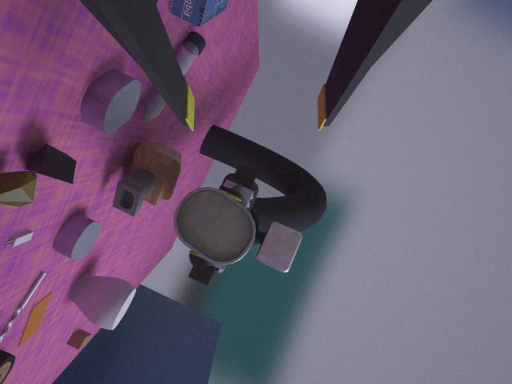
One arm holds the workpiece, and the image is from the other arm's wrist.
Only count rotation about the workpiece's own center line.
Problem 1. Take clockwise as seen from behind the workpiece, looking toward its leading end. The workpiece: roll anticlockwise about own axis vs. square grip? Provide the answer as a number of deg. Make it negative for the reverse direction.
13
